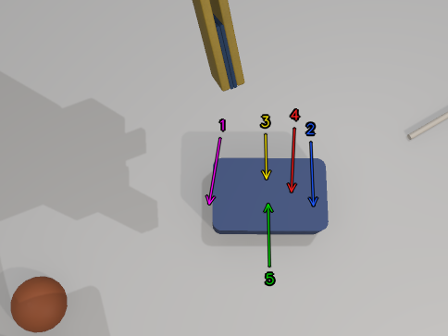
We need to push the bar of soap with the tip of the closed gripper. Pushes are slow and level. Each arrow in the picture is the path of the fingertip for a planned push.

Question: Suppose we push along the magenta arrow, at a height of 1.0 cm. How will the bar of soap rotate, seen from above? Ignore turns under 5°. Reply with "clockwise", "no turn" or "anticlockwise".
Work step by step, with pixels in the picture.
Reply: The push goes from [220, 138] to [209, 203].
In the picture, it goes mostly down.
The center of mass is at [267, 196].
The push's line passes left of the center of mass.
Pushing down, left of the center of mass, turns it counterclockwise.
Answer: anticlockwise
